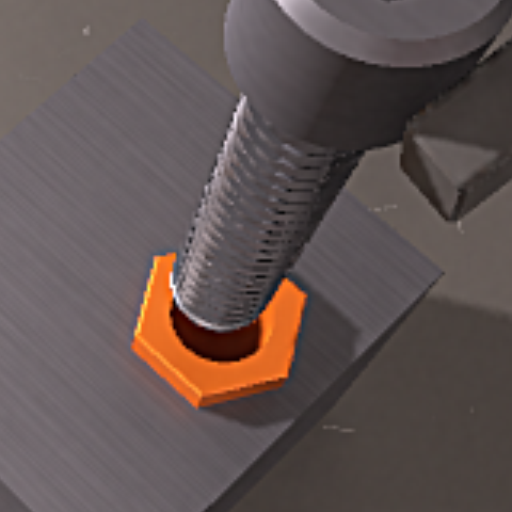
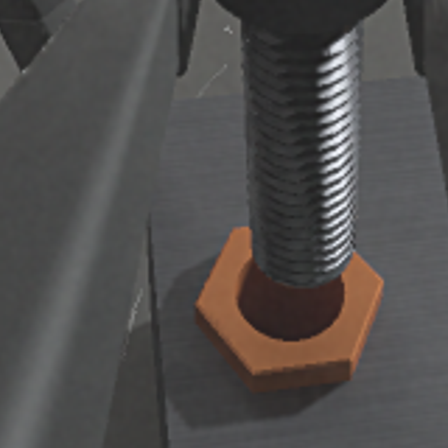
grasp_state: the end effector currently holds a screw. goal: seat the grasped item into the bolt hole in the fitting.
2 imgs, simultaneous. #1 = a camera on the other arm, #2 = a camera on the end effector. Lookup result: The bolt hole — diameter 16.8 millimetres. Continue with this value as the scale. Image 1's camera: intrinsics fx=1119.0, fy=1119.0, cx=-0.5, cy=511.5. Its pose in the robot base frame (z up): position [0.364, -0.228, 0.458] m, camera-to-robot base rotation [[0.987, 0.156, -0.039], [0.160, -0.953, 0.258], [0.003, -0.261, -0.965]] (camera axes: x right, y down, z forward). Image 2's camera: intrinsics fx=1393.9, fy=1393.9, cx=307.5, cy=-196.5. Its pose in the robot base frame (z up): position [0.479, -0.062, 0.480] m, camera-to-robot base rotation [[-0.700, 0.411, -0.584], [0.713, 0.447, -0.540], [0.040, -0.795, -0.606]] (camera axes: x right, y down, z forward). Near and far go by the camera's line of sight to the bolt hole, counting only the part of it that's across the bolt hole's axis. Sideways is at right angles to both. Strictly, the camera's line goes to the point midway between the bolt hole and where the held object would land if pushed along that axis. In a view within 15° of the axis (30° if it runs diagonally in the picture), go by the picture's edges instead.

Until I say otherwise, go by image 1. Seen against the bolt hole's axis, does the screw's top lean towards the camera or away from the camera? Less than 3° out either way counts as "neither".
neither
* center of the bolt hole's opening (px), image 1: (221, 314)
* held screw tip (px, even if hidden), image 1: (220, 284)
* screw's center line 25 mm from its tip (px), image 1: (261, 203)
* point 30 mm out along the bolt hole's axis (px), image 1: (265, 219)
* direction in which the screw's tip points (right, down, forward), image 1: [-0.03, 0.23, 0.97]
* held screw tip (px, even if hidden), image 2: (302, 244)
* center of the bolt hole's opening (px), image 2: (290, 291)
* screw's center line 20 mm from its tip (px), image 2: (302, 158)
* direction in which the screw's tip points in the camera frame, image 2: [0.00, 0.80, 0.61]
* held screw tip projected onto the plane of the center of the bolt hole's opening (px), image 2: (300, 282)
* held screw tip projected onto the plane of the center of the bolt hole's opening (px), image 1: (208, 312)
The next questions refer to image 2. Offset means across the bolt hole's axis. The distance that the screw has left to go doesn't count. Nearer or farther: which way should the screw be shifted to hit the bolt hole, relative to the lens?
Nearer
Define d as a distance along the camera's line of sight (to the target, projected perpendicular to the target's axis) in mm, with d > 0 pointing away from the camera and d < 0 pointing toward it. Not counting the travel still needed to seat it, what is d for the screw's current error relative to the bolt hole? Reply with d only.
1.5
